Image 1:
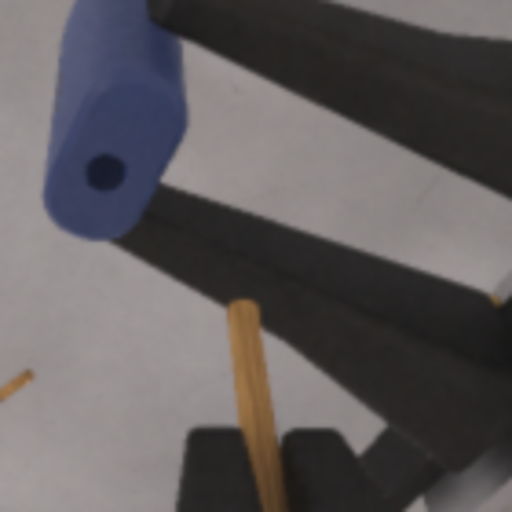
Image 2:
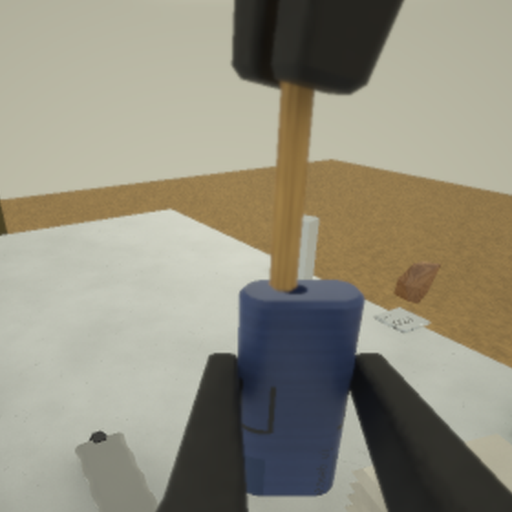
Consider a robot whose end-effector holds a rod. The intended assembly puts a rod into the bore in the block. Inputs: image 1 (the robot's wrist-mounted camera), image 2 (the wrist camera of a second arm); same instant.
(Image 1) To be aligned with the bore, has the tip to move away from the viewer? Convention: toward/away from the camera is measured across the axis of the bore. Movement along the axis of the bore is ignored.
no
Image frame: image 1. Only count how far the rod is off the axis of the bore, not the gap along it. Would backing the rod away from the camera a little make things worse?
Yes
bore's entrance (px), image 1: [105, 174]
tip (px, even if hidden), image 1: [242, 309]
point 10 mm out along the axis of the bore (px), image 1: [104, 217]
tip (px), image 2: [282, 288]
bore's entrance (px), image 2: [294, 289]
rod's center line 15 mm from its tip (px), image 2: [290, 182]
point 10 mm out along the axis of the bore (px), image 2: [298, 239]
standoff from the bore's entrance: 9.3 mm
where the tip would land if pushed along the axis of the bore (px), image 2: [278, 342]
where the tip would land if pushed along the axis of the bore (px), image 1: [236, 267]
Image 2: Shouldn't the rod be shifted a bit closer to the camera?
No
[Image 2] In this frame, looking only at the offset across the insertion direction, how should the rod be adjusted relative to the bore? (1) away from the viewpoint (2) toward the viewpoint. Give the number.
1
